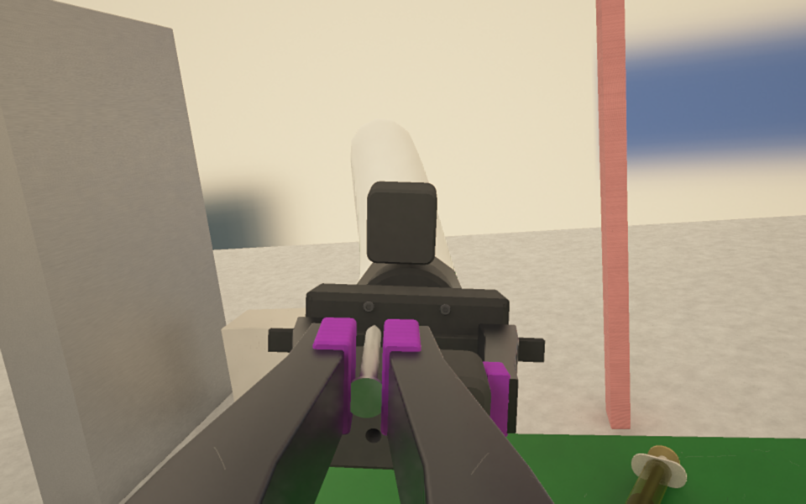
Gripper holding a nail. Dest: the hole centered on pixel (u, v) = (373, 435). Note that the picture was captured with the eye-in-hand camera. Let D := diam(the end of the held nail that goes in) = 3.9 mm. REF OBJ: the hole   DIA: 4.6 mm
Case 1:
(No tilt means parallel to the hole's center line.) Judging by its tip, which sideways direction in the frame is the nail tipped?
Left
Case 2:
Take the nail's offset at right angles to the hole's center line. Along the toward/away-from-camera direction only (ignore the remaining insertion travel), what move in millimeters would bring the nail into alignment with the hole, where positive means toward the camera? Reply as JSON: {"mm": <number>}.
{"mm": -32}
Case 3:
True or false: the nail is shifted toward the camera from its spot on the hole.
True
